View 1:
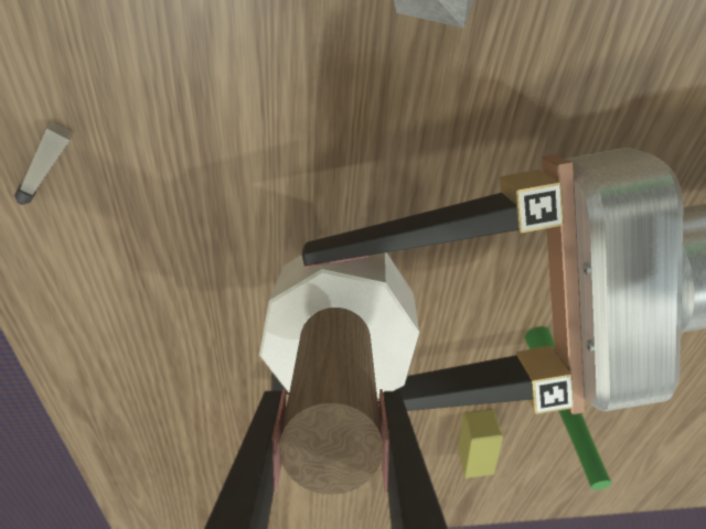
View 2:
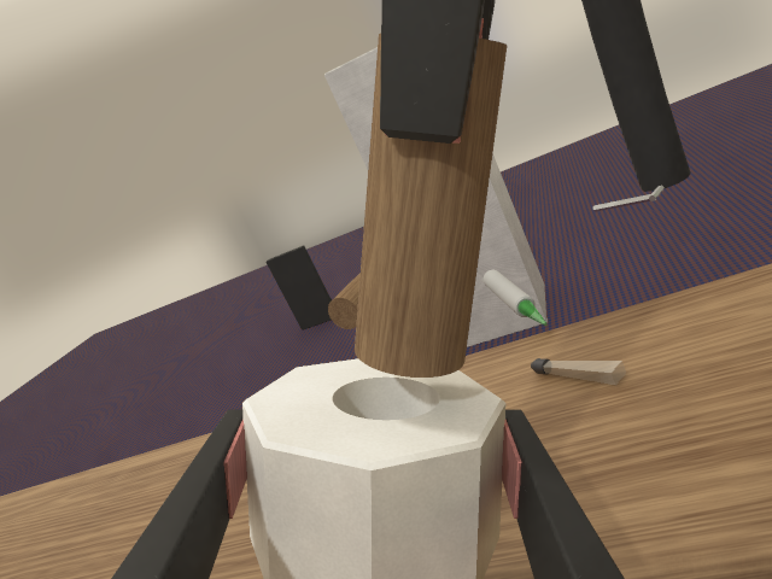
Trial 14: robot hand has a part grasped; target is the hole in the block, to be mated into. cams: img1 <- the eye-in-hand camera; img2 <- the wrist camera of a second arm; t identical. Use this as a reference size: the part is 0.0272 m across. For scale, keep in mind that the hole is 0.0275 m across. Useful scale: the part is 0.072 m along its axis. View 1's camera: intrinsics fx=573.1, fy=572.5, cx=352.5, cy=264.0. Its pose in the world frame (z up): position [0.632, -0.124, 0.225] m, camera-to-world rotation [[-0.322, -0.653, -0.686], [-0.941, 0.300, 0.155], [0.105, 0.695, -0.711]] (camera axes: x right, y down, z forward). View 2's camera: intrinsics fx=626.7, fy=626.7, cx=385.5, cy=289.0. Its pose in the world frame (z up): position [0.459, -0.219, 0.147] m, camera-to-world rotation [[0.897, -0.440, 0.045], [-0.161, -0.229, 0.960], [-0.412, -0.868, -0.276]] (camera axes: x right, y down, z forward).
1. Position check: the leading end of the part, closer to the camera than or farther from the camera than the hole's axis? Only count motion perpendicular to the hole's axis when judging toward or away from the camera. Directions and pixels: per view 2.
Closer
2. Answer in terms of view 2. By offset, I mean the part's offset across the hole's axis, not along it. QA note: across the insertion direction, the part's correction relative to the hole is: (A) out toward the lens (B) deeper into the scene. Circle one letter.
B
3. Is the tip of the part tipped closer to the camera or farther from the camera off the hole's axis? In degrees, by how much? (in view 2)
4° farther
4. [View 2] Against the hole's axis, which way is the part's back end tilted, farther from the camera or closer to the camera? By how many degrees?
4° closer
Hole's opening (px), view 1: (333, 339)
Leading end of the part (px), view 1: (335, 340)
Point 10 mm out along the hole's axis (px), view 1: (331, 351)
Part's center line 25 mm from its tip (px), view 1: (334, 369)
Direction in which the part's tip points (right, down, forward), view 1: [-0.01, -0.27, 0.96]
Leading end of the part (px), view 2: (409, 353)
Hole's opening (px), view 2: (386, 396)
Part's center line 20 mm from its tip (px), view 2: (417, 275)
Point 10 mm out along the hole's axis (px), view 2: (386, 359)
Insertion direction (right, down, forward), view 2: [0.00, 0.97, 0.23]
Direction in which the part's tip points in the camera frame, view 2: [-0.09, 0.95, 0.30]
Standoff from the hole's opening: 12.7 mm
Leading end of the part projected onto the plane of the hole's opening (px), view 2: (409, 401)
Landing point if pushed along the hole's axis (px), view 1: (337, 325)
